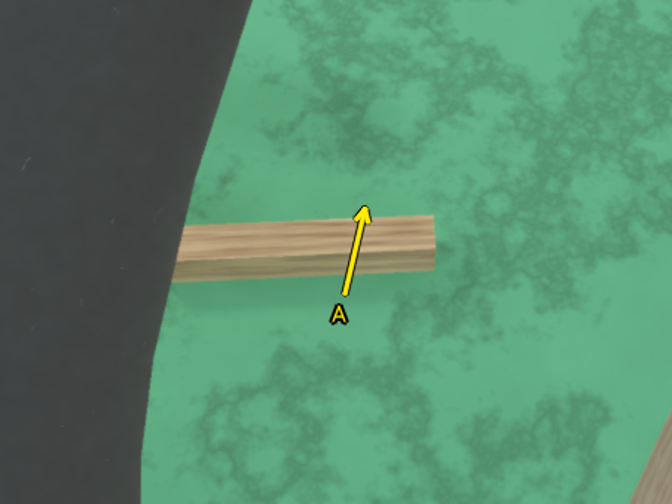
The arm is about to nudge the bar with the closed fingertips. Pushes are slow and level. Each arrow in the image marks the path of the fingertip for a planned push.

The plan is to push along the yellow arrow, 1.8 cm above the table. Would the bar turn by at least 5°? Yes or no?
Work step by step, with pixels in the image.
The push goes from [345, 293] to [365, 208].
In the image, it goes mostly up.
The center of mass is at [297, 249].
The push's line passes right of the center of mass.
Pushing up, right of the center of mass, turns it counterclockwise.
Answer: Yes
